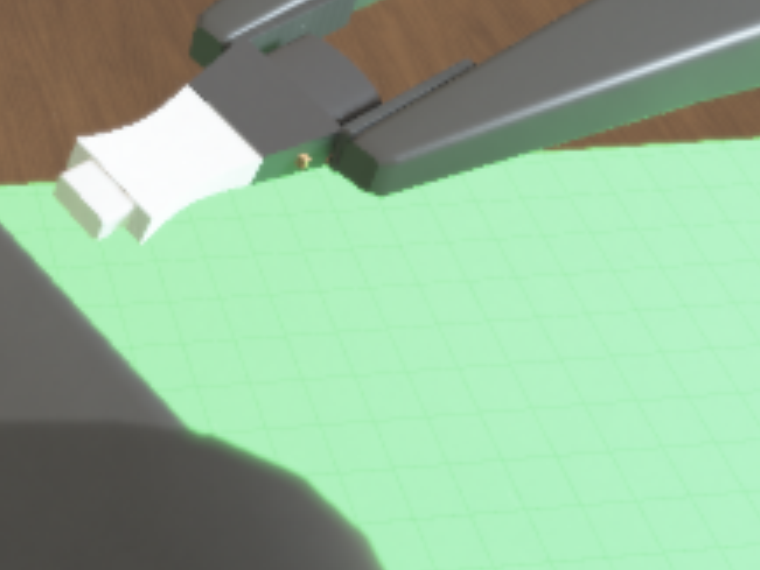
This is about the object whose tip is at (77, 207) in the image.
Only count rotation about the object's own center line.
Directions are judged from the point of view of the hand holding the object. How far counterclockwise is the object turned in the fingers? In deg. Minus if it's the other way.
+8
